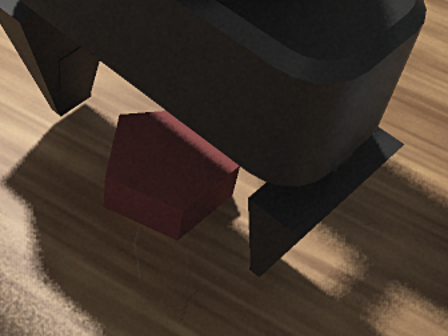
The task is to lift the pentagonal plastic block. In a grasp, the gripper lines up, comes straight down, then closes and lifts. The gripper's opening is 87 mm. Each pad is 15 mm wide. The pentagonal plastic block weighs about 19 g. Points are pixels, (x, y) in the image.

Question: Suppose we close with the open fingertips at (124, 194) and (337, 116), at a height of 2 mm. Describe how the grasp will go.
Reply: A finger hits the pentagonal plastic block on the way in.
